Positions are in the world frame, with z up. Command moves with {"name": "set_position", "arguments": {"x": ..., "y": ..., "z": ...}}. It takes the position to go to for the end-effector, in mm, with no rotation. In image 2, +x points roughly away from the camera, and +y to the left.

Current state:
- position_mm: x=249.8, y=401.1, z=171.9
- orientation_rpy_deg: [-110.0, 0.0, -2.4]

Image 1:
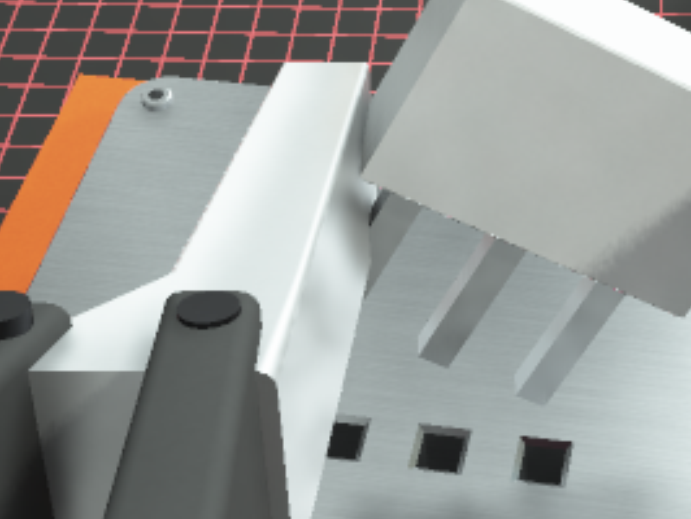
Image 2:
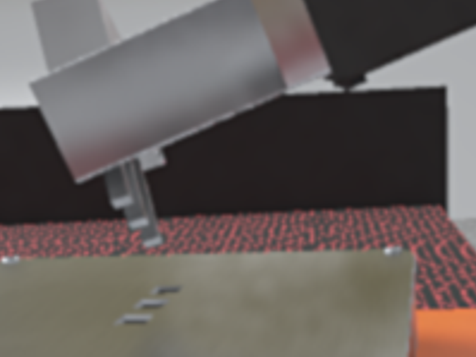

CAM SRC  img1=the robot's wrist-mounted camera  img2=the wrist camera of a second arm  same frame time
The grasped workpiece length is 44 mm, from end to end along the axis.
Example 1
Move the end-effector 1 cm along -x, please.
{"name": "set_position", "arguments": {"x": 239.8, "y": 401.1, "z": 171.9}}

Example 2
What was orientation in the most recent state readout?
[-110.0, 0.0, -2.4]
